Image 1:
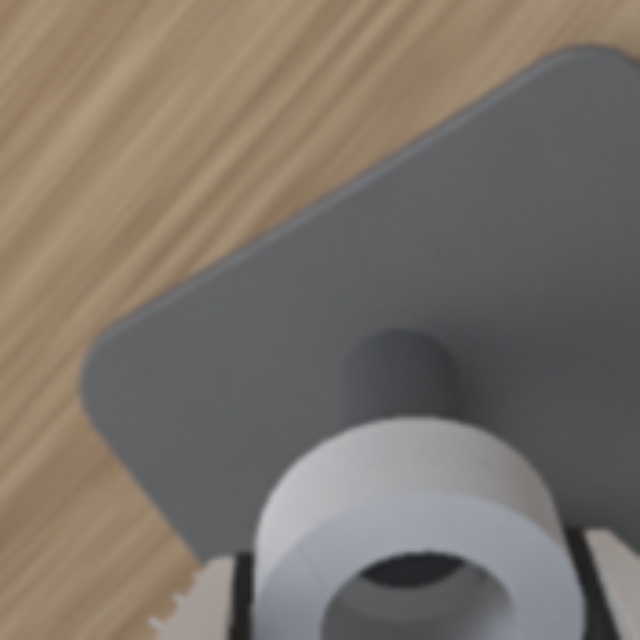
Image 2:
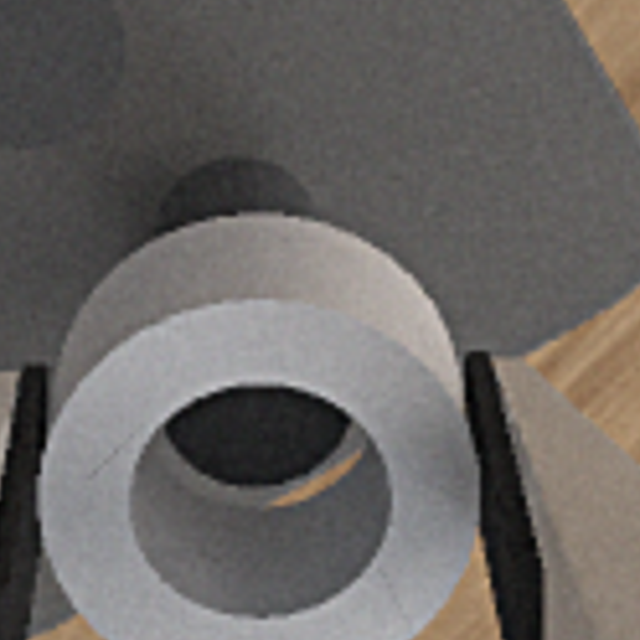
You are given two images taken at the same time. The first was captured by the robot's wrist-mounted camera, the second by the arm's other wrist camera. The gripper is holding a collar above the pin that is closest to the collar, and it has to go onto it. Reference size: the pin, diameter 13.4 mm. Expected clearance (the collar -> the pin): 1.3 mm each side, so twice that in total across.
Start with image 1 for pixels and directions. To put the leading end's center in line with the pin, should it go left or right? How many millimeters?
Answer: 0.0 mm

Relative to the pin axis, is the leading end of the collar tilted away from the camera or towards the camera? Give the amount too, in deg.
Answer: Away, 1.2°

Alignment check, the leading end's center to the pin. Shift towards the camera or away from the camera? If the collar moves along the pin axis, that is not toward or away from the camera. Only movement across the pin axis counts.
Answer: Towards

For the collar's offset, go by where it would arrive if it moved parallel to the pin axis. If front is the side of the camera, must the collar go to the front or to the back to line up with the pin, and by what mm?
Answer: To the front, 0.8 mm.
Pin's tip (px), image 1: [406, 529]
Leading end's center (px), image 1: [407, 548]
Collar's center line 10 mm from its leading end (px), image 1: [415, 606]
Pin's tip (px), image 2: [257, 398]
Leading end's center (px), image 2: [257, 400]
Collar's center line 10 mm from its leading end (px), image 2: [259, 470]
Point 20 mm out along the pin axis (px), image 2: [274, 538]
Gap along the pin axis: 2.2 mm
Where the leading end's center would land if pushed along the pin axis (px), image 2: [256, 387]
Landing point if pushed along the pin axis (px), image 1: [407, 536]
